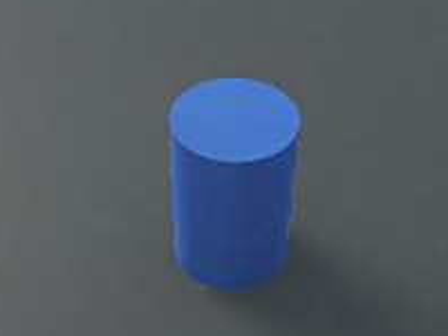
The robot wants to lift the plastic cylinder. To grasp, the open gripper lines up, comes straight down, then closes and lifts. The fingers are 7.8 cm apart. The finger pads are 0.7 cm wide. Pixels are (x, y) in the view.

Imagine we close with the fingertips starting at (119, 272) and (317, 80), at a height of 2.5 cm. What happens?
It's held firmly, and lifts cleanly.
